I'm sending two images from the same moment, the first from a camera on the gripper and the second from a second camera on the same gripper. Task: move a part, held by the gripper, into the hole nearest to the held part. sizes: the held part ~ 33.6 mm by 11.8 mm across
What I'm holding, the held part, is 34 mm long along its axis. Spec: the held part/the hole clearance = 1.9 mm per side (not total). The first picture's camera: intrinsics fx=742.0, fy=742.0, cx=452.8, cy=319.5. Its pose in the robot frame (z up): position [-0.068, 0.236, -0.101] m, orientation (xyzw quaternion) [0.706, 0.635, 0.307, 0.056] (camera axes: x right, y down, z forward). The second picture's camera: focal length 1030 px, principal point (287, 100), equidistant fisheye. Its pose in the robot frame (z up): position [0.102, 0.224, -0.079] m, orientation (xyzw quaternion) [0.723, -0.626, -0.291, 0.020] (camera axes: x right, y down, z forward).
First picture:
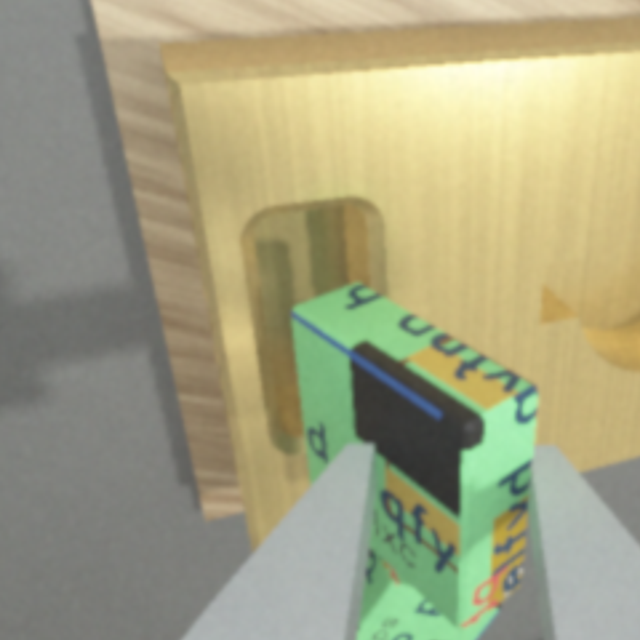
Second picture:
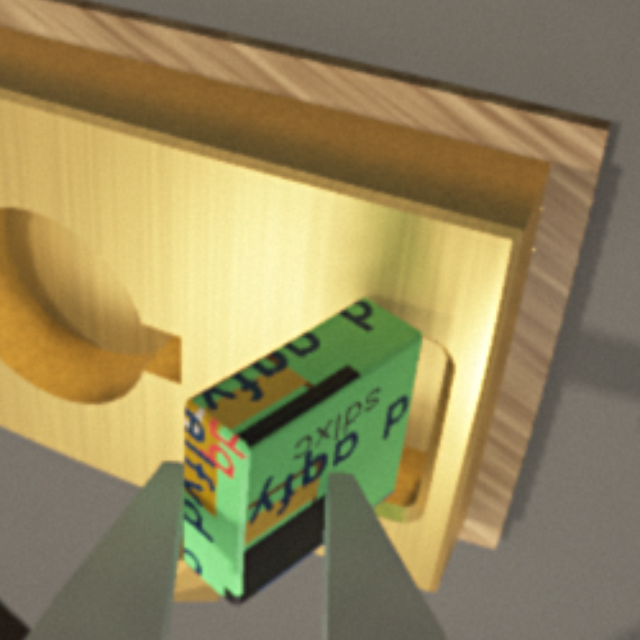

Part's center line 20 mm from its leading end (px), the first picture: (422, 459)
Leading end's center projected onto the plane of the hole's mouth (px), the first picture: (330, 383)
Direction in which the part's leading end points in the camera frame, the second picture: [0.71, -0.27, 0.65]
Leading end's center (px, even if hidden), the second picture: (380, 398)
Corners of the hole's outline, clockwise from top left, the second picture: (345, 324), (445, 353), (411, 519), (324, 490)
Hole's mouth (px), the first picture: (324, 335)

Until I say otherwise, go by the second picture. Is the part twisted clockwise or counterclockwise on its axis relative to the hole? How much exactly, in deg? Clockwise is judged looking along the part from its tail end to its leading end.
0°

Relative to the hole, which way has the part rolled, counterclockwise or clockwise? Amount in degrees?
0°
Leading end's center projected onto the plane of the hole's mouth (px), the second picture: (385, 389)

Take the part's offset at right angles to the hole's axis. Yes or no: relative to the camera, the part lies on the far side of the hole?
No

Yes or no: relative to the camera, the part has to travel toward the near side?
No
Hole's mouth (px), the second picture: (380, 428)
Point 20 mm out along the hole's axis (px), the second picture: (334, 516)
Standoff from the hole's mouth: 2.3 mm

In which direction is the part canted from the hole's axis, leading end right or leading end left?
Right
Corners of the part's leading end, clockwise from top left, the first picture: (292, 308), (357, 283), (367, 459), (312, 490)
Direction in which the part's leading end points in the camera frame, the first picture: [-0.68, -0.38, 0.62]
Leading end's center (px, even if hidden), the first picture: (333, 391)
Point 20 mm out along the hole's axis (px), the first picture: (360, 415)

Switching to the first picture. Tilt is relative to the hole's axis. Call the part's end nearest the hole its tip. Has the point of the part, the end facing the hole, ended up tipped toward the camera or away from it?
Toward the camera
